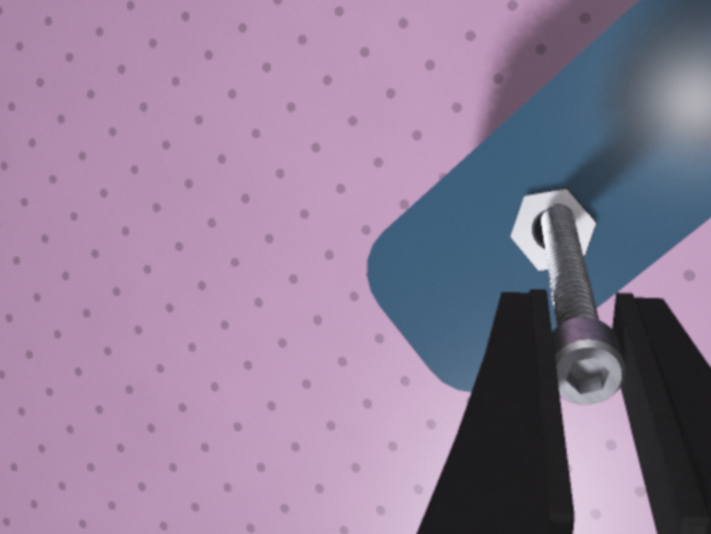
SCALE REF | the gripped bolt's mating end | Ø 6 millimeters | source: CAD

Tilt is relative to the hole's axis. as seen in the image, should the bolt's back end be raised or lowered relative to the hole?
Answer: it should be raised.
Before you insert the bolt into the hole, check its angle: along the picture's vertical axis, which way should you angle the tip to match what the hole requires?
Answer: Down
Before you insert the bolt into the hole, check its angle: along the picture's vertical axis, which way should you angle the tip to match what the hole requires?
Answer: Down
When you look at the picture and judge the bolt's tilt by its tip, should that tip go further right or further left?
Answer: The tip should go further right.
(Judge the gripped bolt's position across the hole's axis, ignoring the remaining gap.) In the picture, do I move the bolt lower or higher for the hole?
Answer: Move it lower in the picture.
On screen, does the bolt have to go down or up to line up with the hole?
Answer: Down
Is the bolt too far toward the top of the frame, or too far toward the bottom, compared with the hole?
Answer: Too far toward the top
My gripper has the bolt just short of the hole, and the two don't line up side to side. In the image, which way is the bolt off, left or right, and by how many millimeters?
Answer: Right, 1.2 mm
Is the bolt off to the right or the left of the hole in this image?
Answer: The right
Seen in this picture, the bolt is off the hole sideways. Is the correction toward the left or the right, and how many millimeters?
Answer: Toward the left, 1.2 mm
